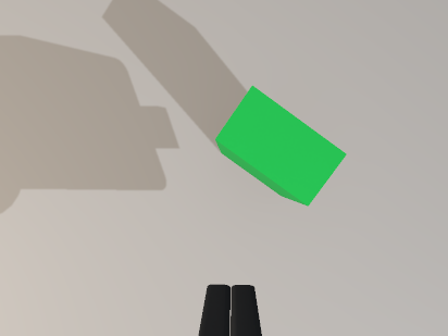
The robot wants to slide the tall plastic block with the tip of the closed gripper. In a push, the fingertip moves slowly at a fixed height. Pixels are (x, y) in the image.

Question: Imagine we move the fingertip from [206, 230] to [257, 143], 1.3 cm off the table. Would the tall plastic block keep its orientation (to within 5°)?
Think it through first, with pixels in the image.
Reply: In the image, it goes mostly up.
The center of mass is at [270, 153]. Projected to the push's height, it's at [265, 156].
The push's line passes left of the center of mass.
Pushing up, left of the center of mass, turns it clockwise.
Answer: No.
